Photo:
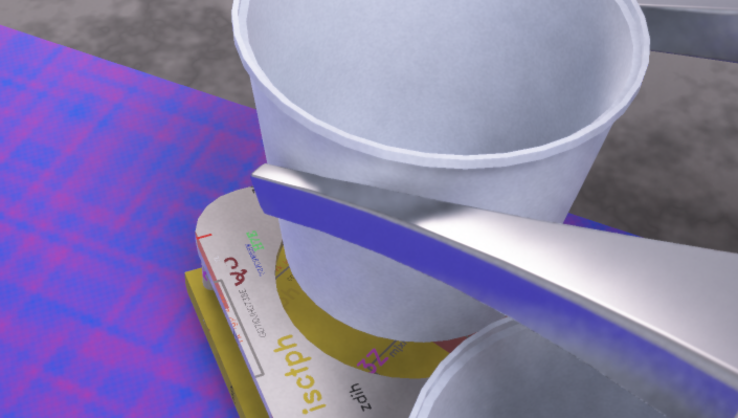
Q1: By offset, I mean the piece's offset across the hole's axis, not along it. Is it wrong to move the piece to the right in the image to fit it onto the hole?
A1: Yes
